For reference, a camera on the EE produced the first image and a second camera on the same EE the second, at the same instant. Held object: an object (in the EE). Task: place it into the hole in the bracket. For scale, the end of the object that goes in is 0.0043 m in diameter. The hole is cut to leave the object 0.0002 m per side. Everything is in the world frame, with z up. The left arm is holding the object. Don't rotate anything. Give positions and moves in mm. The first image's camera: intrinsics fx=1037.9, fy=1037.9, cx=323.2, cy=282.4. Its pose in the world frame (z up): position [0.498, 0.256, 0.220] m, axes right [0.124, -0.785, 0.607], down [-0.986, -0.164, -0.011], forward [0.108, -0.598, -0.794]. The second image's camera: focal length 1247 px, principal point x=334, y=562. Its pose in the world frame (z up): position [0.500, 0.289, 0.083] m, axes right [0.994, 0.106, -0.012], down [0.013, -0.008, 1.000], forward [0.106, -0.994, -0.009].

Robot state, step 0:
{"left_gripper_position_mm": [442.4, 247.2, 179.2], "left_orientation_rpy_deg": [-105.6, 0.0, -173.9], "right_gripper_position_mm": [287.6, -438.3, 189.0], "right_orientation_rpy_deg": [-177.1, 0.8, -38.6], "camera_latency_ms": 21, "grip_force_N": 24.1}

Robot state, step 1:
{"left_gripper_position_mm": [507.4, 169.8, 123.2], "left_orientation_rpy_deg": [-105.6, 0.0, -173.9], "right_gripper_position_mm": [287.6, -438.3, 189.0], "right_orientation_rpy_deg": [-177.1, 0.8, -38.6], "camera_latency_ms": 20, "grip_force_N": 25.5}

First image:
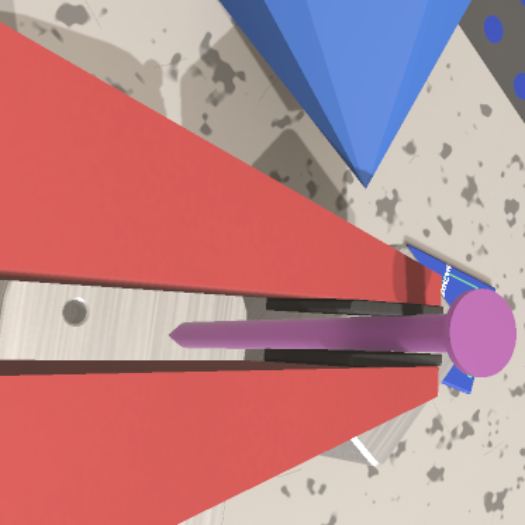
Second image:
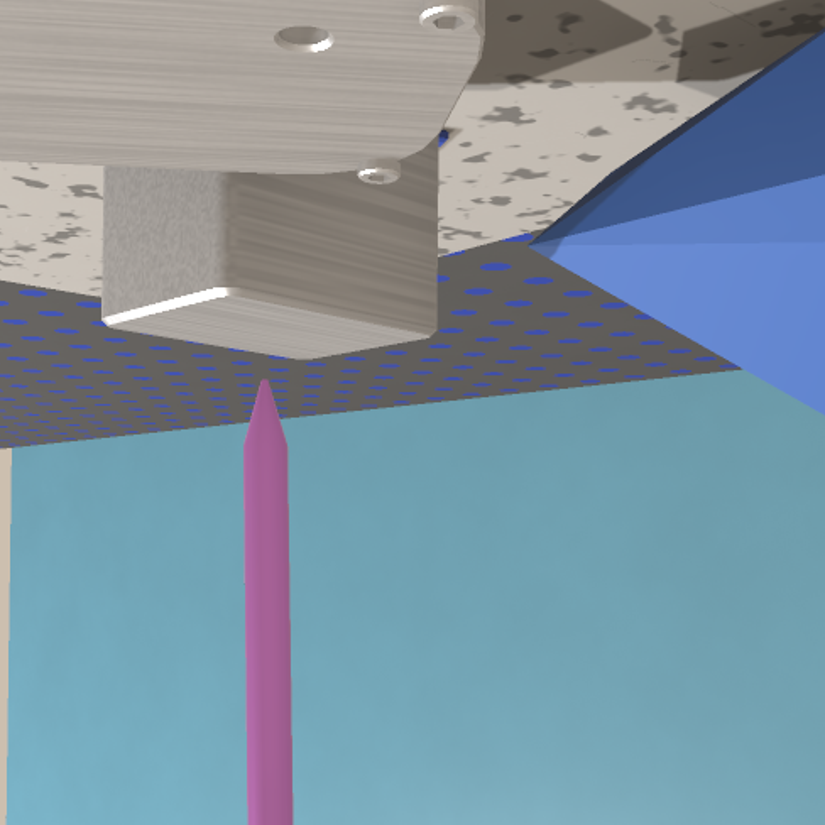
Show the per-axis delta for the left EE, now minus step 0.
[65.0, -77.4, -56.0]
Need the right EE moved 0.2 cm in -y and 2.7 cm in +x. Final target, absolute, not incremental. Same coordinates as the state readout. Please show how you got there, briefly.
Now at [287.6, -438.3, 189.0]
Move by [27.0, -2.0, 0.0]
x: 287.6 + 27.0 = 314.6
y: -438.3 - 2.0 = -440.3
z: 189.0 + 0.0 = 189.0
Answer: [314.6, -440.3, 189.0]
